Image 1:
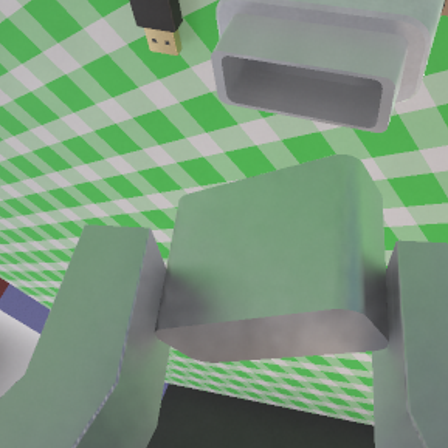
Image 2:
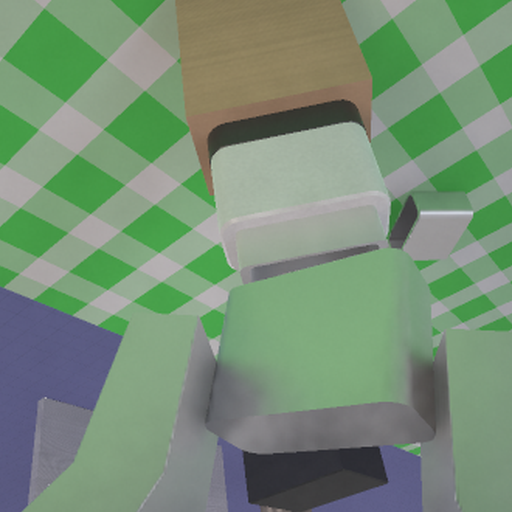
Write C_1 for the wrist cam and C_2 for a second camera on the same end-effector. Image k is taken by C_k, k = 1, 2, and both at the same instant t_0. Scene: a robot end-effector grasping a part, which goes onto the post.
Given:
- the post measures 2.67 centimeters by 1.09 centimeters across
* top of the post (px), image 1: (298, 92)
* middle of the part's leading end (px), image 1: (276, 200)
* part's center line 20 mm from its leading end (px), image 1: (266, 323)
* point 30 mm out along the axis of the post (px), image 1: (225, 265)
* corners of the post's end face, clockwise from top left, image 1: (209, 49), (396, 79), (386, 134), (219, 102)
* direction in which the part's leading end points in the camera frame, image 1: [0.12, -0.85, 0.52]
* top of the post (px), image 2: (315, 271)
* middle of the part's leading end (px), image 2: (325, 292)
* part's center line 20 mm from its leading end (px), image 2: (315, 415)
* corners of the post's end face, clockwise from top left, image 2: (238, 267), (388, 238), (385, 275), (248, 301)
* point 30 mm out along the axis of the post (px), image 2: (351, 425)
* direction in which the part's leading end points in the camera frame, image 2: [0.12, -0.85, 0.52]
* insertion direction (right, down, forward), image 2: [-0.14, -0.82, 0.55]
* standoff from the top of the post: 12 mm
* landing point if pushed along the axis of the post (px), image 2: (310, 233)
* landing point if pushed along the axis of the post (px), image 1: (299, 140)

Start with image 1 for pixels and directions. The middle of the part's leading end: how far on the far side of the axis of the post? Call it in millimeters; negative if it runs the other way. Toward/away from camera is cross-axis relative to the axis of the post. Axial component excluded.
+10

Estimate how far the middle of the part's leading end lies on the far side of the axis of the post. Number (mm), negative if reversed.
+10

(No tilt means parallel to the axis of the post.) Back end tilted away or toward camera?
toward

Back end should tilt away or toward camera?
away

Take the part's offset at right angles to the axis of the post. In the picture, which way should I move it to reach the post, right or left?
left

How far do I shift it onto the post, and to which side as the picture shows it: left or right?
3 mm to the left

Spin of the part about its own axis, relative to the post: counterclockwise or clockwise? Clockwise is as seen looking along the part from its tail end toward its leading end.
counterclockwise

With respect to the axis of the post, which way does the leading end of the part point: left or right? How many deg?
left, 14°

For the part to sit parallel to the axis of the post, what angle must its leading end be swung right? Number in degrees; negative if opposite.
+14

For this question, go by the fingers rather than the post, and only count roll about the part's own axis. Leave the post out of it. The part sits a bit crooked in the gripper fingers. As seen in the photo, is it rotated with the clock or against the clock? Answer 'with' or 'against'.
against

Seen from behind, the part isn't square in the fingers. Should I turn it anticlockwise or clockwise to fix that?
clockwise
